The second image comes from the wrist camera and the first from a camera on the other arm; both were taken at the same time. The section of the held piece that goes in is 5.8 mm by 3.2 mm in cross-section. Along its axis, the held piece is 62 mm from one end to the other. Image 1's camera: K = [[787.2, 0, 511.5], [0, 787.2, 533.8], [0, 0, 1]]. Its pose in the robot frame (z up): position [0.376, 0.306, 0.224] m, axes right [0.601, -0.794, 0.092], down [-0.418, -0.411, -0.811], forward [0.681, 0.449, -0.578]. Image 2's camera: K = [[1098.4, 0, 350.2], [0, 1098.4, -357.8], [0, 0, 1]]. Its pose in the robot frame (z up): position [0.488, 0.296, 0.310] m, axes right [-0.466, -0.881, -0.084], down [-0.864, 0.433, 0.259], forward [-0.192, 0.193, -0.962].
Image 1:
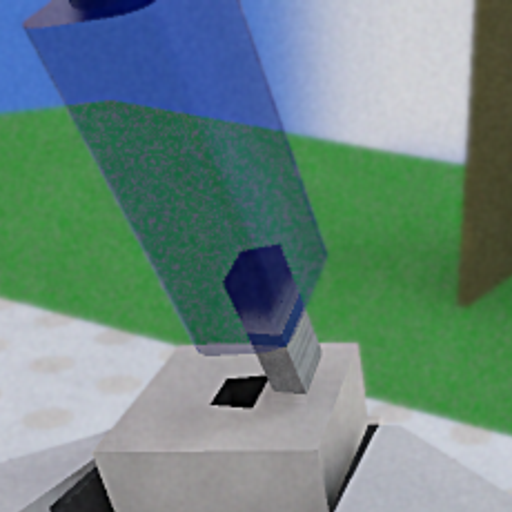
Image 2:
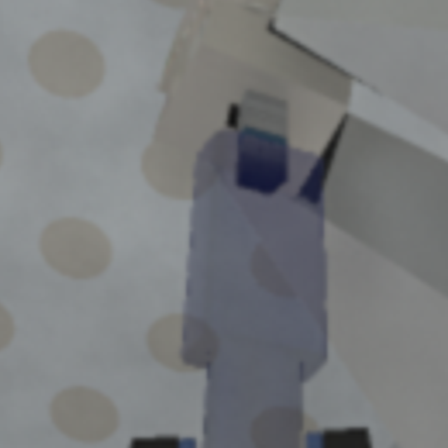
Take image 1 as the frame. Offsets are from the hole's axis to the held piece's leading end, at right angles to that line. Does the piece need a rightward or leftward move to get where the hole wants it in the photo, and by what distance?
Leftward, 5.1 mm
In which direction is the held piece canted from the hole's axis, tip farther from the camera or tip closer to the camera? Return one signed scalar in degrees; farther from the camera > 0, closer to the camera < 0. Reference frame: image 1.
10
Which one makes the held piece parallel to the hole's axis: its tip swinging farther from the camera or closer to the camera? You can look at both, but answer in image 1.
closer
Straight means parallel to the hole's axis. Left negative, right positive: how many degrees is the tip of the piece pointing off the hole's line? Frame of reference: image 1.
11°
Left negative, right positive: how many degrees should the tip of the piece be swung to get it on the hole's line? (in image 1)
-11°
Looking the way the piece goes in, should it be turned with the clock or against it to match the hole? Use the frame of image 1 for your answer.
Against it
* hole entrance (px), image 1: (240, 391)
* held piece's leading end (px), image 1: (298, 375)
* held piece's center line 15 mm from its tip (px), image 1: (228, 213)
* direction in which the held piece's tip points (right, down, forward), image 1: [0.14, 0.64, 0.76]
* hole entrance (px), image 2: (248, 122)
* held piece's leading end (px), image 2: (260, 101)
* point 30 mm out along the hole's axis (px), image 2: (194, 345)
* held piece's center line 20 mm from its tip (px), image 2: (257, 263)
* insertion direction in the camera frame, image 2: [0.10, -0.36, 0.93]
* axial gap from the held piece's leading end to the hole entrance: 0.14 cm
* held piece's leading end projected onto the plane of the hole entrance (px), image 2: (262, 93)
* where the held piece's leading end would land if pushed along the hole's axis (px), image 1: (300, 389)
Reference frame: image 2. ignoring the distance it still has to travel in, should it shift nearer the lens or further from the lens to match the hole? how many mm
further from the lens, 5.3 mm
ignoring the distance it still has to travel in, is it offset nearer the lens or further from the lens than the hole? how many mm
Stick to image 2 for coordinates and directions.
nearer the lens, 5.3 mm
